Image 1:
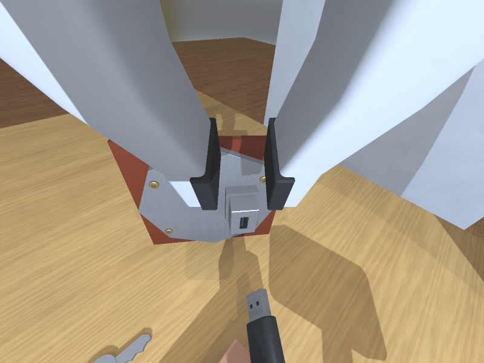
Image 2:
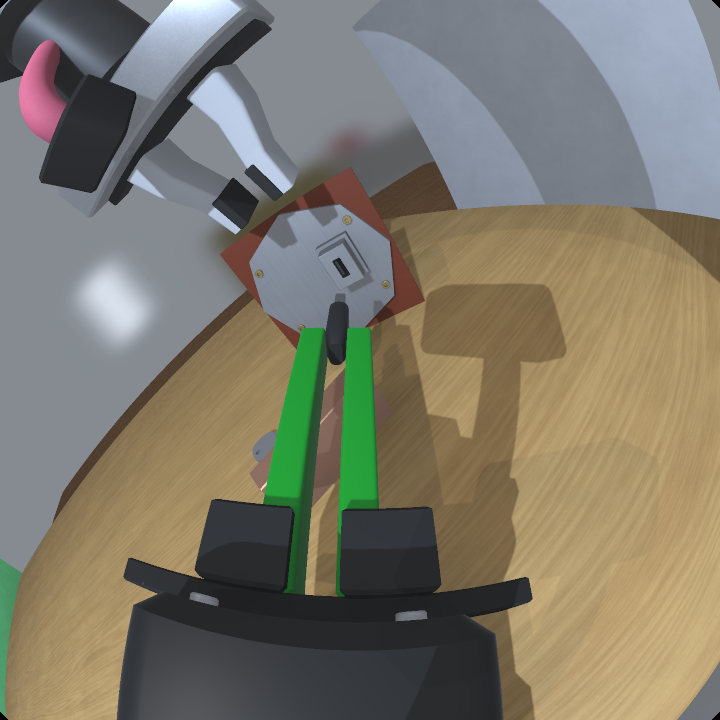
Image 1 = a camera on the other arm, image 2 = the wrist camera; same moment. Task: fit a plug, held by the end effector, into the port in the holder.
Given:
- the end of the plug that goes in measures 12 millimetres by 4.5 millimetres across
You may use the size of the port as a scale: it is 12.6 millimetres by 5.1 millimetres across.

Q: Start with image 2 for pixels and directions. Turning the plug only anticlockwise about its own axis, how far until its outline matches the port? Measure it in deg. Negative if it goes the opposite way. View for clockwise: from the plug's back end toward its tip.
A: 30
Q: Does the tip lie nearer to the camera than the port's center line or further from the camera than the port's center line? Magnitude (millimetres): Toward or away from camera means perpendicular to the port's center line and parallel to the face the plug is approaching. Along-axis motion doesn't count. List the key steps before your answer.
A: Image 2: tip at (340, 304), port at (341, 267)
Image 1: tip at (255, 292), port at (243, 223)
Let g be the gap along the axis, d the offset away from image 2's camera, and s the offset to the right in image 2
s ≈ 2.2 mm
In image 2 it looks 17.1 mm out along the axis: 0.36 g + 0.93 d - 0.02 s = 17.1
In image 1 it looks 35.6 mm out along the axis: 0.83 g + 0.37 d + 0.42 s = 35.6
Solving: g = 40.6 mm, d = 2.7 mm
Answer: 2.7 mm further
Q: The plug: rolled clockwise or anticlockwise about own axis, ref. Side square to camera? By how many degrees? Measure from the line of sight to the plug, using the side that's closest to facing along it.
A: 7° anticlockwise
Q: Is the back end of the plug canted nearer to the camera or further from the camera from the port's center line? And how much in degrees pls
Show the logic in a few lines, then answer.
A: If it were straight, the plug would be seen about 28° from end-on
It's seen about 30° from end-on
Its back end leans 30 - 28 = 2° further from the camera, so its tip points nearer to the camera
Answer: 2° further
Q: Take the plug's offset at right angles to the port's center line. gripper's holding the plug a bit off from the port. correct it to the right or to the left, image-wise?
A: to the left
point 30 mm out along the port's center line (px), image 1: (252, 269)
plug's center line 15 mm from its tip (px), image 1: (261, 327)
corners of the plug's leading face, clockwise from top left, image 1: (245, 296), (259, 288), (266, 288), (252, 296)
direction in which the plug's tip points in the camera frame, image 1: [-0.13, -0.71, 0.69]
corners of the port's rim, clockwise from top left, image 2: (331, 261), (339, 257), (350, 274), (343, 278)
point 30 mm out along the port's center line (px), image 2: (338, 289)
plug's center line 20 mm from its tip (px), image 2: (338, 327)
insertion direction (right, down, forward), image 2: [0.00, -0.61, 0.79]
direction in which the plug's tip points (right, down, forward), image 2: [0.00, -0.64, 0.77]
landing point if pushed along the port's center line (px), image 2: (344, 272)
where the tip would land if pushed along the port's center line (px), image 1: (243, 226)
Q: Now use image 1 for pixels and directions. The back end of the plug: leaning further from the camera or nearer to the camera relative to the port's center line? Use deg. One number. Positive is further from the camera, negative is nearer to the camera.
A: 1
